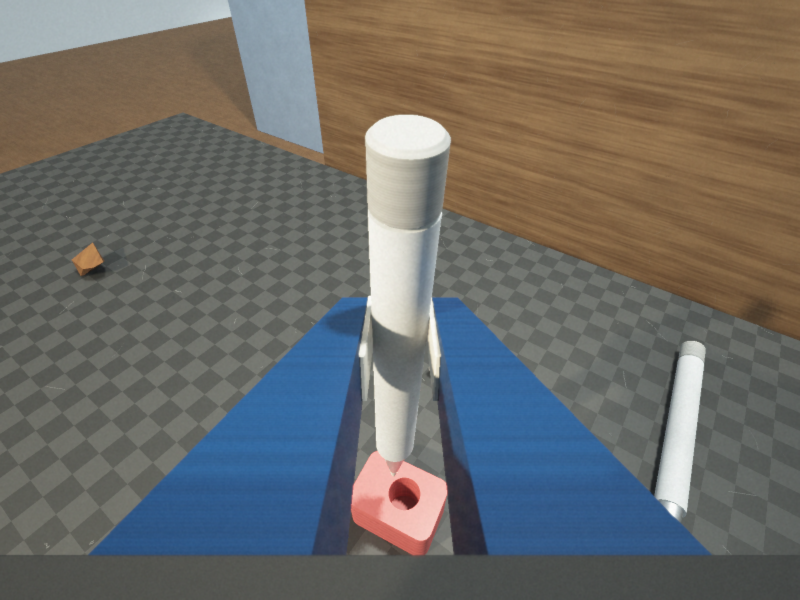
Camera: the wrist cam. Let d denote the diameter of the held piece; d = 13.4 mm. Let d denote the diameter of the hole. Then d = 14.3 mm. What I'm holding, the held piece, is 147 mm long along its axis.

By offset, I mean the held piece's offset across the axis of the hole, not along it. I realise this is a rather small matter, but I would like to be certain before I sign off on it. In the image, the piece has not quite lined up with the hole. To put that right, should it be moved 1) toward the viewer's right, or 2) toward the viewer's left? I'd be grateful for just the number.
1
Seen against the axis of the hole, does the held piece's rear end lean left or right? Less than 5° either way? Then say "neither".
neither
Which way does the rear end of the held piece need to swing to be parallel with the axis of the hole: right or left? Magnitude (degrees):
1° left
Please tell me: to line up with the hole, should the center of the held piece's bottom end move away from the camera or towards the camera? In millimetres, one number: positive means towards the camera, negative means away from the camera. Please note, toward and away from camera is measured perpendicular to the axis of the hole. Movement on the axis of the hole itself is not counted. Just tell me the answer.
-0.1
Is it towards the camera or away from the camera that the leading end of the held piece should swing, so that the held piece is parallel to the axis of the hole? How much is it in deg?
4° towards
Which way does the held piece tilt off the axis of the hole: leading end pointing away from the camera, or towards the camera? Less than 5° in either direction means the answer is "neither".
neither
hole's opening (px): (404, 493)
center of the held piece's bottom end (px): (393, 475)
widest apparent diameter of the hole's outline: 33 px
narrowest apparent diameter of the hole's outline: 32 px
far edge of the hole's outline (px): (404, 477)
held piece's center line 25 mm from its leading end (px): (394, 450)
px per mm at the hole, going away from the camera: 2.3
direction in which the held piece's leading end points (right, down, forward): [-0.03, 0.67, 0.74]
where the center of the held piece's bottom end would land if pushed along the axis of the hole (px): (393, 493)
